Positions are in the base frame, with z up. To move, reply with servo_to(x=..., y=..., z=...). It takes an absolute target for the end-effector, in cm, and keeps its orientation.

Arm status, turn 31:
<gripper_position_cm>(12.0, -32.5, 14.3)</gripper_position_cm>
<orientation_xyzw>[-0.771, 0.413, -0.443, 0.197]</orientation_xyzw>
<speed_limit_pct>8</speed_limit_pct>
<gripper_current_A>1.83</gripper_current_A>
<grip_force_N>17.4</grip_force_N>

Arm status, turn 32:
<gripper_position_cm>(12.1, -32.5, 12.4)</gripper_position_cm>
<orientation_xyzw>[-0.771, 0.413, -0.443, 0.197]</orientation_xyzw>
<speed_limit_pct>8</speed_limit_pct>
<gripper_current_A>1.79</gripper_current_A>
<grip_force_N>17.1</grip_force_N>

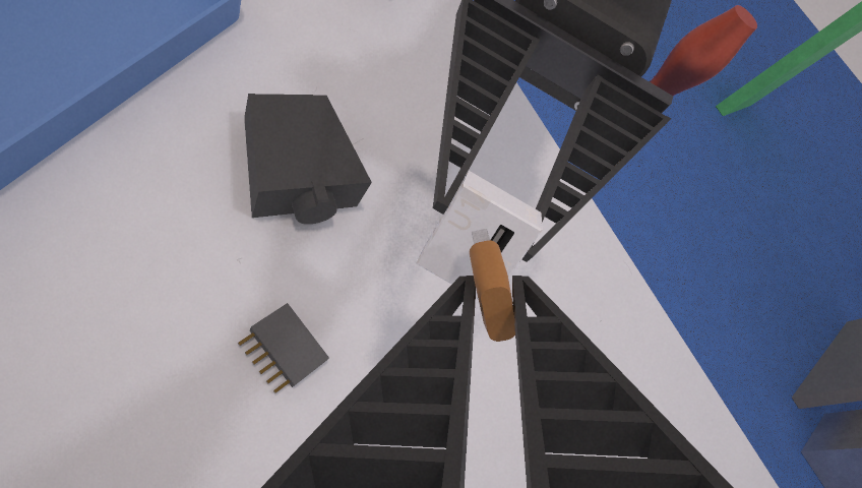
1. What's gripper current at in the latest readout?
1.79 A
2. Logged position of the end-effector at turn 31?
(12.0, -32.5, 14.3)
